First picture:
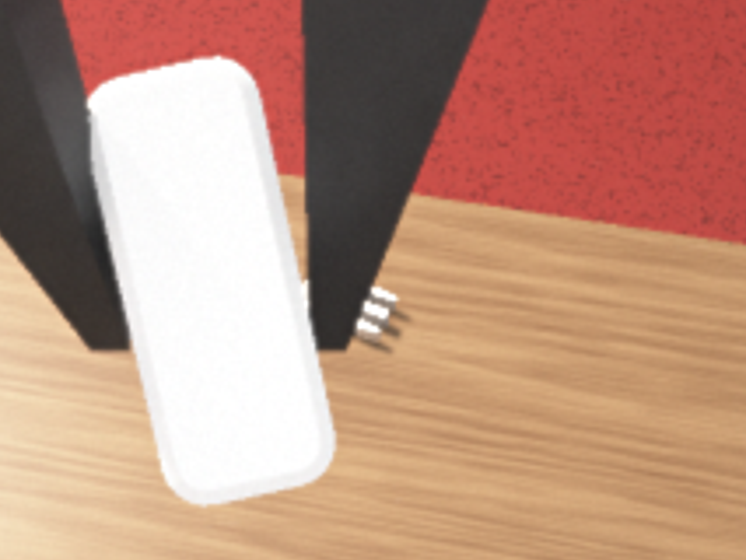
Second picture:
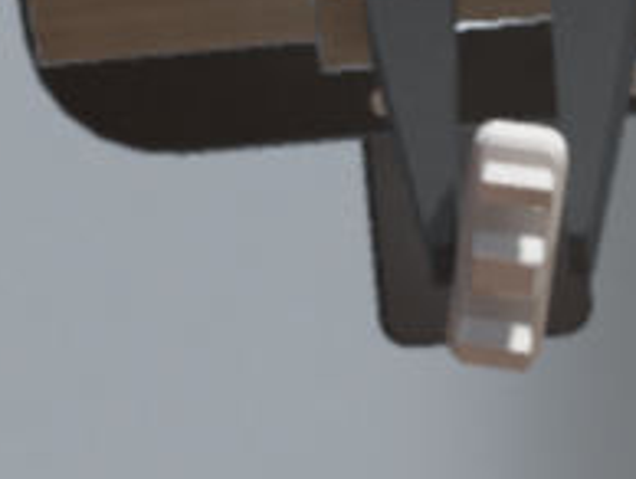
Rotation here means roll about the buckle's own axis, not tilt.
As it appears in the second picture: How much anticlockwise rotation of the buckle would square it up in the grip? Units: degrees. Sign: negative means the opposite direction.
13

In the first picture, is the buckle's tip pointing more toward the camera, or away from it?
Away
